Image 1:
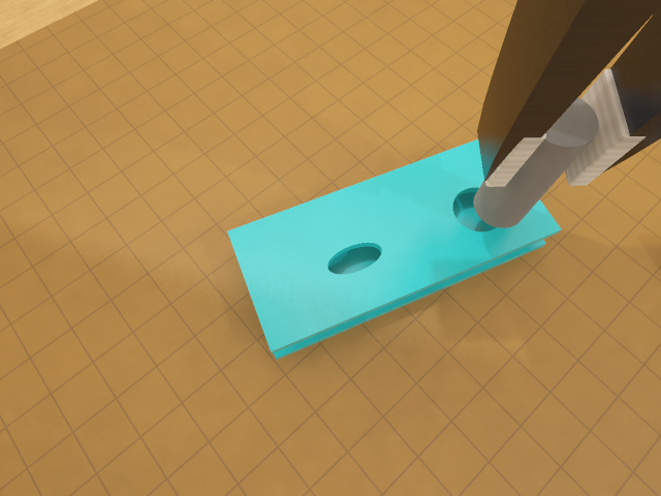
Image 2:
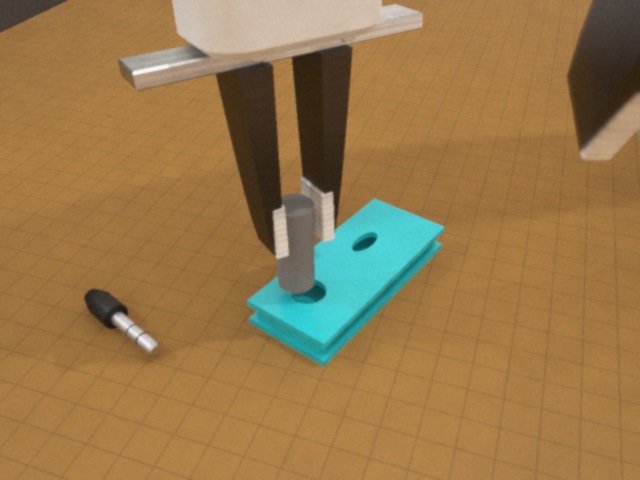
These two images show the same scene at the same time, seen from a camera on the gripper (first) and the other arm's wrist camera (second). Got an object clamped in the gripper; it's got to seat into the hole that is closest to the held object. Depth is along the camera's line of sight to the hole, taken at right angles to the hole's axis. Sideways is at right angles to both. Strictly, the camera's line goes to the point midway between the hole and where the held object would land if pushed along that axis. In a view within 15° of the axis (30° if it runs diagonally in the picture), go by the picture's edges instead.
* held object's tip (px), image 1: (499, 205)
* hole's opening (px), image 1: (478, 209)
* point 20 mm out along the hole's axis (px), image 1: (499, 176)
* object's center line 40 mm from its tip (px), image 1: (559, 122)
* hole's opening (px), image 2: (307, 290)
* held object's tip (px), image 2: (296, 281)
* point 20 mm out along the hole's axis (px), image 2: (307, 257)
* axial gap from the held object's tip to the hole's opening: 6 mm
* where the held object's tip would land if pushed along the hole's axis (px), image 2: (296, 291)
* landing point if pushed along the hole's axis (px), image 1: (492, 214)

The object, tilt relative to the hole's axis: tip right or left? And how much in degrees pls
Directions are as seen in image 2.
0°
